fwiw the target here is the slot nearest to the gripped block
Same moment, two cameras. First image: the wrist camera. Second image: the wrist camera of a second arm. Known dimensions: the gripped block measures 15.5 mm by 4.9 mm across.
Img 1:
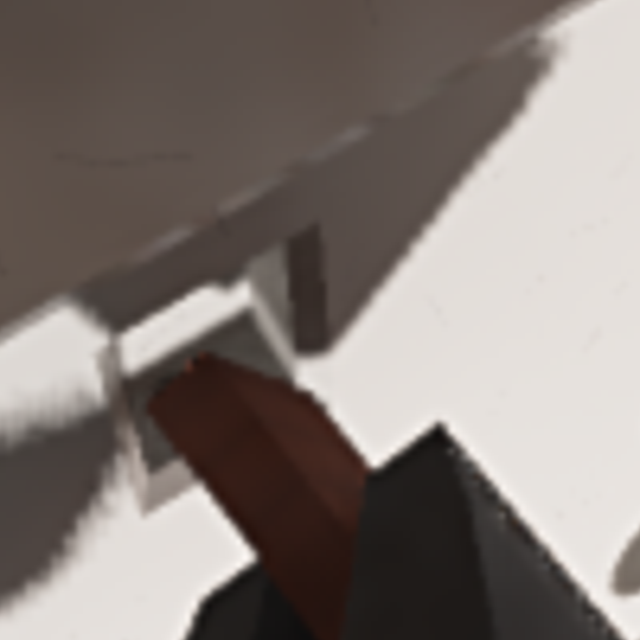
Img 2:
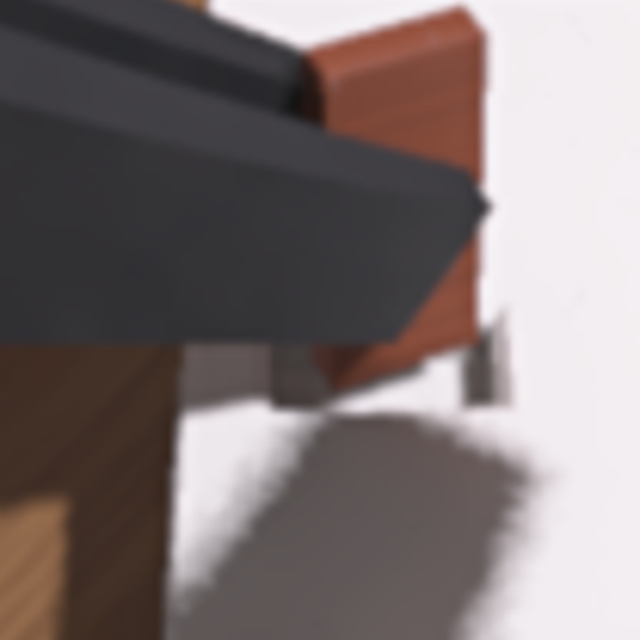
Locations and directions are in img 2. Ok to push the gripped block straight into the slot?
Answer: No. Tilt the gripped block's tail end 3° to the near side, pivoting on its tip. Twist it 25° clockwise, as seen from its tail end. Then guide it straight in.
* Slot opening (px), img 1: (224, 380)
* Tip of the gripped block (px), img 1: (228, 395)
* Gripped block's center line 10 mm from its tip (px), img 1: (329, 525)
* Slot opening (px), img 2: (382, 356)
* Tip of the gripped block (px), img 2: (395, 354)
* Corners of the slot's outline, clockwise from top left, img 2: (270, 316), (491, 313), (498, 397), (268, 401)
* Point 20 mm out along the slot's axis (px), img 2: (381, 205)
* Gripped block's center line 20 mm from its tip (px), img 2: (395, 194)
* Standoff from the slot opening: 0 mm
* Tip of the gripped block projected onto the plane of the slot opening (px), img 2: (395, 356)
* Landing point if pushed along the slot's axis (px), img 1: (225, 390)
